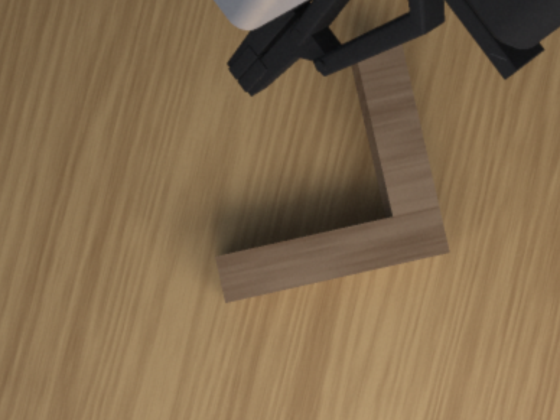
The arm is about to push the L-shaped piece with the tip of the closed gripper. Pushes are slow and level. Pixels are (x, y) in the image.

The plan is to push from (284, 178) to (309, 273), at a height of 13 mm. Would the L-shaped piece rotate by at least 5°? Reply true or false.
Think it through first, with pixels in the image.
In the image, it goes mostly down.
The center of mass is at (357, 203).
The push's line passes left of the center of mass.
Pushing down, left of the center of mass, turns it counterclockwise.
Answer: true
